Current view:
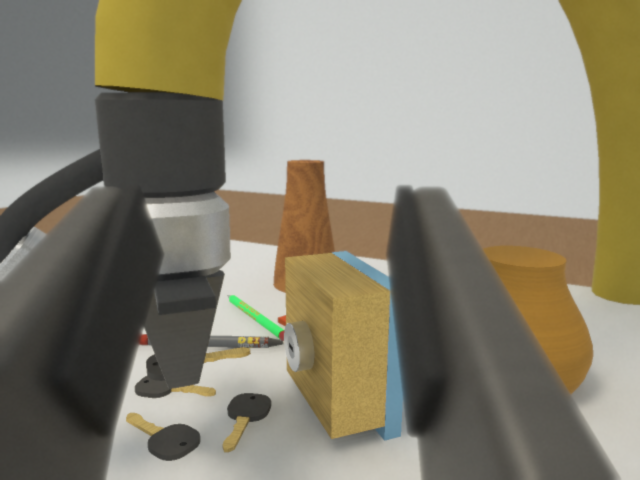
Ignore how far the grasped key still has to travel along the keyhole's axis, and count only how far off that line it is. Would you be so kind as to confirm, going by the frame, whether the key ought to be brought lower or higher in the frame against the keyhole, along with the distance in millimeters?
Lower, 1.6 mm
